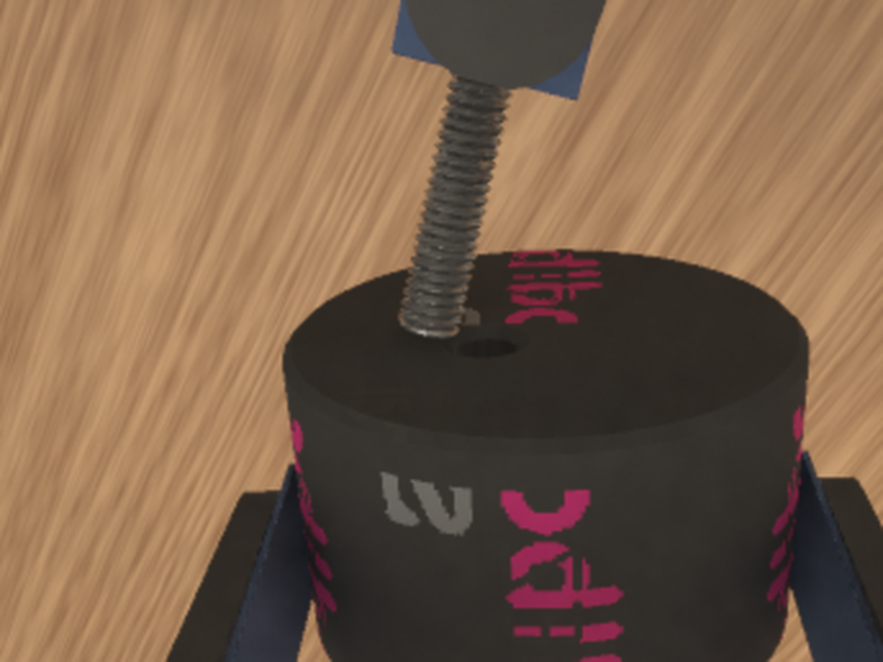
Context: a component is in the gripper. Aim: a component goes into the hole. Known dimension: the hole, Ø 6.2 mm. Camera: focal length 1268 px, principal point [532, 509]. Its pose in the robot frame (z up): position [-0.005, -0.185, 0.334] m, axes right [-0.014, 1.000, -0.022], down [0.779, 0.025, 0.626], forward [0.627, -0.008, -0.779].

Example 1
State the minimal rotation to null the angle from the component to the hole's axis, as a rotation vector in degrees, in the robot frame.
[-3, 4, 15]
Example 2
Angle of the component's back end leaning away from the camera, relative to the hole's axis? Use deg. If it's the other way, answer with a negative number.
+3
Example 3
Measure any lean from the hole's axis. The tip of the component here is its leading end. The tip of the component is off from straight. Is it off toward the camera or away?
toward
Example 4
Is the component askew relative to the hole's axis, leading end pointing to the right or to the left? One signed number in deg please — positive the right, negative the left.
-16
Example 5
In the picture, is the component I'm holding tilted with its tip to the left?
Yes
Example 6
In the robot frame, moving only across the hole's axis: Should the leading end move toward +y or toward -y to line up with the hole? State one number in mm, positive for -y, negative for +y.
-5.5
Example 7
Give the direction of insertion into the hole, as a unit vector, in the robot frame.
[0.99, 0.04, 0.16]
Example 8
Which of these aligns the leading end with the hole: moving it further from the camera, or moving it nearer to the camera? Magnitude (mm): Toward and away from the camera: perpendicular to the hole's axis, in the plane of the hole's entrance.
nearer, 1.0 mm
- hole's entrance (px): [486, 340]
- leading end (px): [427, 327]
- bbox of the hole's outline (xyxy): [453, 328, 518, 353]
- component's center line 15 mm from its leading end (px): [461, 171]
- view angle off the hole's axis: 68 degrees
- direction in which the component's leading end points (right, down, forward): [-0.24, 0.88, 0.42]
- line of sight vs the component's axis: 72 degrees
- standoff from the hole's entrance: 1.3 mm
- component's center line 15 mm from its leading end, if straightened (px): [416, 169]
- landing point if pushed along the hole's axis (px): [428, 339]
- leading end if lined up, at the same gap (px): [485, 327]
